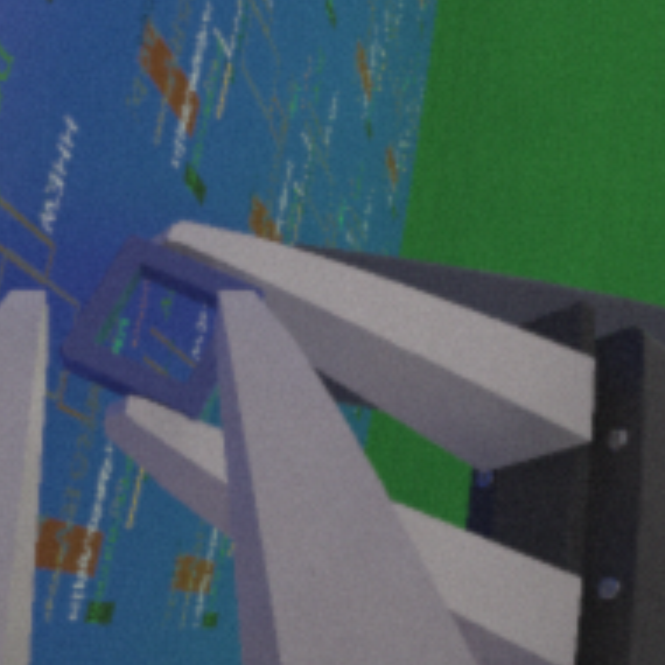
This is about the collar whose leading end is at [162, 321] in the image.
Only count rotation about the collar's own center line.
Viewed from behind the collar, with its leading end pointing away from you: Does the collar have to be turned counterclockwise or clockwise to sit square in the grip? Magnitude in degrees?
15° clockwise
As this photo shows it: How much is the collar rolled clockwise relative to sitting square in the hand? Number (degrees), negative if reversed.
15
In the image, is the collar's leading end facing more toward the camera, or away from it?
Toward
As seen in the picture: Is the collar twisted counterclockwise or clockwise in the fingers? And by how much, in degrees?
15° clockwise
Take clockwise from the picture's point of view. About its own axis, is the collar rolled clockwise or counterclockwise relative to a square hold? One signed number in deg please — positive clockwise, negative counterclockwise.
15
